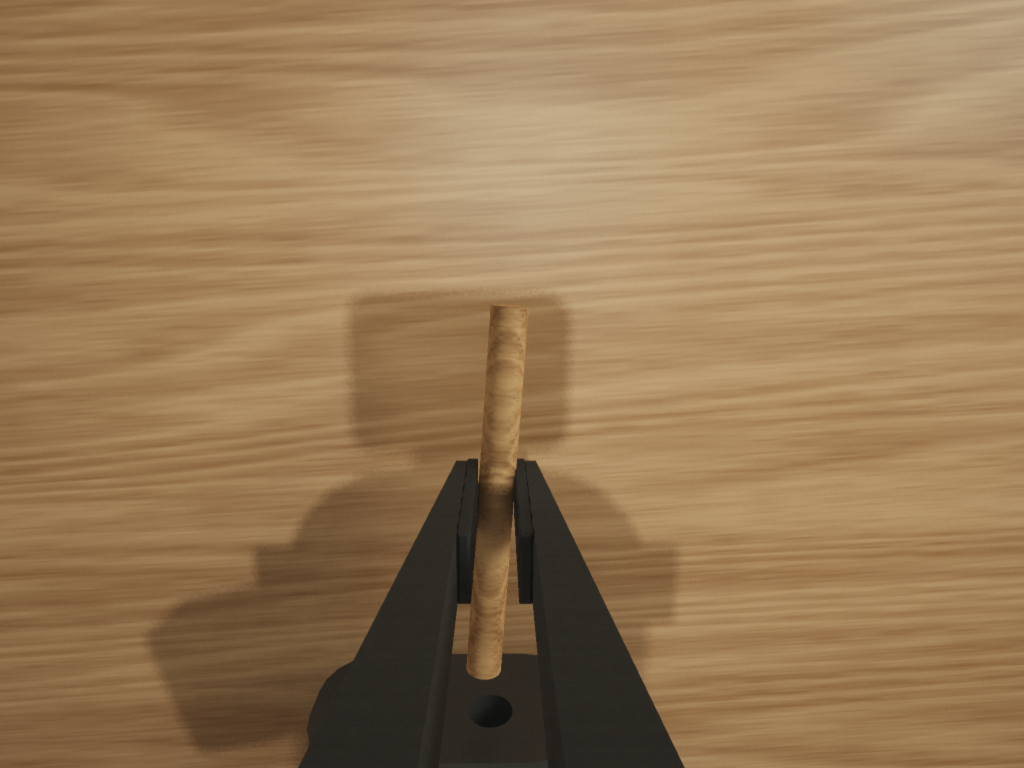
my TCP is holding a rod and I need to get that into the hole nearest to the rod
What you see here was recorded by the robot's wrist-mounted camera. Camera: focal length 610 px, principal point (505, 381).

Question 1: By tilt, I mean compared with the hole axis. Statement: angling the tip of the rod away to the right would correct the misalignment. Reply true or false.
true
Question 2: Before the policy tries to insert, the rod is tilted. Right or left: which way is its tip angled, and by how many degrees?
Left, 4 degrees
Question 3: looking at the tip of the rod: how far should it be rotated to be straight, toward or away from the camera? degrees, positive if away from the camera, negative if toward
+3°
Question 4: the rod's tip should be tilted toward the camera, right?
no
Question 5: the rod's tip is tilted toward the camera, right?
yes
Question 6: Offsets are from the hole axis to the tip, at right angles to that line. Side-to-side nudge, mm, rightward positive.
1.4 mm
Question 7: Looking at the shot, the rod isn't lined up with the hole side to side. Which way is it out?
Left
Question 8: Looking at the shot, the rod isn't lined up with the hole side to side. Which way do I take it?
Right
